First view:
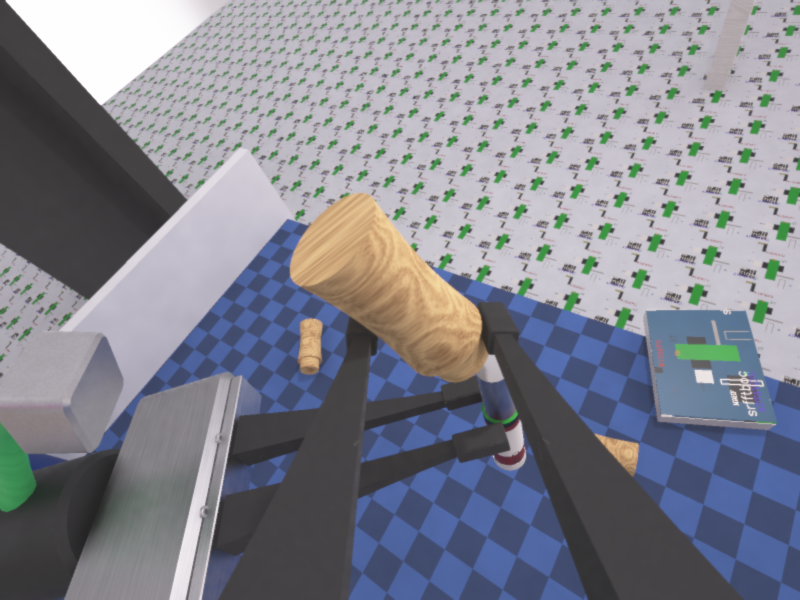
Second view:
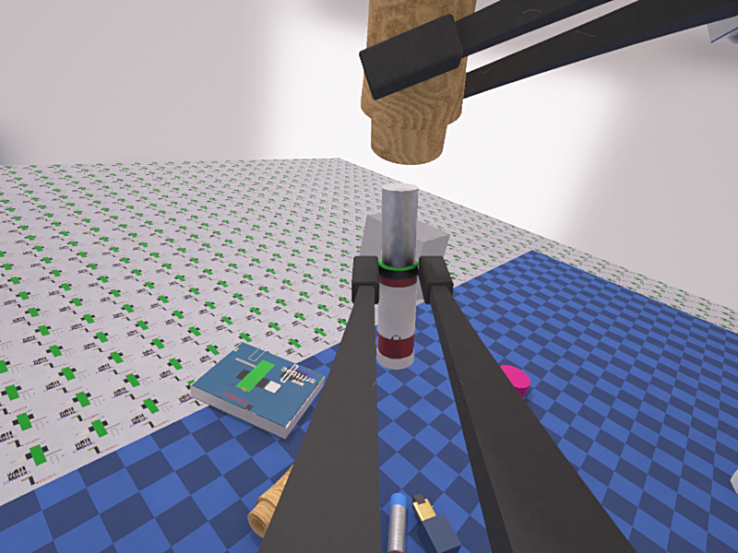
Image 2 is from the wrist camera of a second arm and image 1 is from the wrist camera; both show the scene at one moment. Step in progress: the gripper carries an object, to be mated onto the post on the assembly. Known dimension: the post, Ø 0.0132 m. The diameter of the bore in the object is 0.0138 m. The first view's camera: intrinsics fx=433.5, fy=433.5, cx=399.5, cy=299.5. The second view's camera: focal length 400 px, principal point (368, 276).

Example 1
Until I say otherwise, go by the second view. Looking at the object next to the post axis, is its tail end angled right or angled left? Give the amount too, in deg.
right, 4°
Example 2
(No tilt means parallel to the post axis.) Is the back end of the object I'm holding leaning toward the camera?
Yes.
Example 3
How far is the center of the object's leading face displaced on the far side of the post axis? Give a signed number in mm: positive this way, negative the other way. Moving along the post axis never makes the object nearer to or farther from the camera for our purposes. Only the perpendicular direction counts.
-10.0
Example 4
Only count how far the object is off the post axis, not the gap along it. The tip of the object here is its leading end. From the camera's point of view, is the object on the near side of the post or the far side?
The near side.
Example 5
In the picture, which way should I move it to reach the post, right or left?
left
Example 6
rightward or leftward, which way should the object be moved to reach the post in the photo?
leftward
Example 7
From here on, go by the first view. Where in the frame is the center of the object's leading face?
(460, 352)
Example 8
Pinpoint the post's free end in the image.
(492, 367)
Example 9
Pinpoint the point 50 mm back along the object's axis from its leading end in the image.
(373, 275)
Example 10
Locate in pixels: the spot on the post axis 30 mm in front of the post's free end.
(482, 315)
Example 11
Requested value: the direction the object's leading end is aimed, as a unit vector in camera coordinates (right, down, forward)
[0.59, 0.52, 0.62]
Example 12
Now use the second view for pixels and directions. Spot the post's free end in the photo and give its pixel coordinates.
(400, 186)
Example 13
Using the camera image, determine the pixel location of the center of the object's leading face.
(406, 146)
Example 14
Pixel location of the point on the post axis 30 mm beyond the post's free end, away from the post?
(402, 94)
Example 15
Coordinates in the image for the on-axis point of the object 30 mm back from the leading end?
(417, 41)
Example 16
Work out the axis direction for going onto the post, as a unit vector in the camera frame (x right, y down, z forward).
[0.00, 0.91, 0.42]
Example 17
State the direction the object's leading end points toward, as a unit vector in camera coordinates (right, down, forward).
[-0.03, 0.69, 0.73]
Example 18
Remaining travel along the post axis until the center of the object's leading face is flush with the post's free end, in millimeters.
15.1 mm
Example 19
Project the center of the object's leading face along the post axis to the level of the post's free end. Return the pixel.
(405, 193)
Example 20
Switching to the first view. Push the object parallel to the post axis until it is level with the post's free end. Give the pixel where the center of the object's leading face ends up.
(467, 376)
